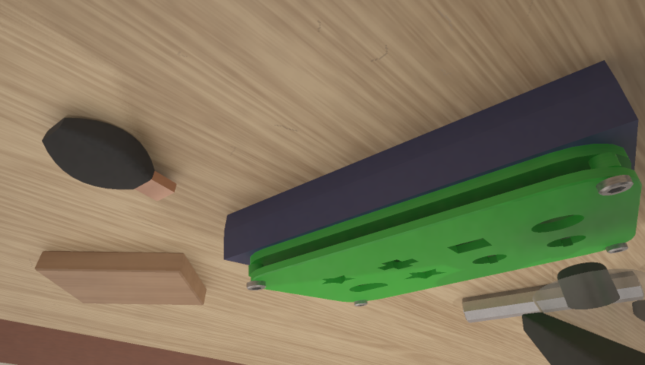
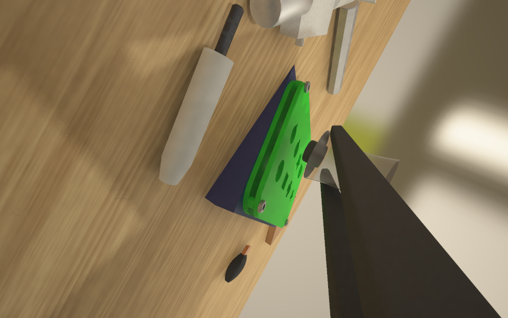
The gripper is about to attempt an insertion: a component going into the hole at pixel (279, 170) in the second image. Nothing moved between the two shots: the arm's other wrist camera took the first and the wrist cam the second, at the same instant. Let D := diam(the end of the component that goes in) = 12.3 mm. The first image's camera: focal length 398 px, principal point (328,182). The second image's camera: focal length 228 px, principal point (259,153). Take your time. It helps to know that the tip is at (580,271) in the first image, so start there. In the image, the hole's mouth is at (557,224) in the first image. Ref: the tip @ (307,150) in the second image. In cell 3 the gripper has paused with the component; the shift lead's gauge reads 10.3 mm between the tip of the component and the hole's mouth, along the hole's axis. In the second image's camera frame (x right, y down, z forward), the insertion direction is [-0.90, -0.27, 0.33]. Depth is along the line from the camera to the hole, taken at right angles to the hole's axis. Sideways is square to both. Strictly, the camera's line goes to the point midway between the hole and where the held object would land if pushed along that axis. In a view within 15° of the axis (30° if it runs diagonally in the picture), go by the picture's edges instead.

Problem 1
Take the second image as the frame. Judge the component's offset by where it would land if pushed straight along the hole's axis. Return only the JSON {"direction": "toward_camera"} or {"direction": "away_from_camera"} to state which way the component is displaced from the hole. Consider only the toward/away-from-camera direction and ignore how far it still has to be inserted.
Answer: {"direction": "away_from_camera"}
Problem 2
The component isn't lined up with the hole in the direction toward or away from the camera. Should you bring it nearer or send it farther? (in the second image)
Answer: Nearer
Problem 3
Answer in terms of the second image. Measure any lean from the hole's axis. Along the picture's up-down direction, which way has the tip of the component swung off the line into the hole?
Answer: Upward
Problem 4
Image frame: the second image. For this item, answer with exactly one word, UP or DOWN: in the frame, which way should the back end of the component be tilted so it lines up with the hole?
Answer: UP
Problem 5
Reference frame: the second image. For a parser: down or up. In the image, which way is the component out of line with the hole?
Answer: up
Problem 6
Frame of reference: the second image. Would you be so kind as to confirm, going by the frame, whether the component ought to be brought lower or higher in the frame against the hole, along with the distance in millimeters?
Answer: Lower, 14.8 mm
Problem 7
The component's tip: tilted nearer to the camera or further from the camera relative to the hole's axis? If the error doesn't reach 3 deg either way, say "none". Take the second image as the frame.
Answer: further
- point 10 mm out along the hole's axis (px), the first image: (571,261)
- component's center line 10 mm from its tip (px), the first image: (595,307)
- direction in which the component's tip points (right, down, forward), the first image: [-0.02, -0.80, 0.60]
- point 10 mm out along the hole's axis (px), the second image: (297,176)
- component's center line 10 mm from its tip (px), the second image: (324,158)
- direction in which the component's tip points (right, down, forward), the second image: [-0.81, -0.43, 0.40]
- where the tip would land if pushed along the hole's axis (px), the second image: (289,145)
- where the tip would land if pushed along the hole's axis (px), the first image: (566,235)
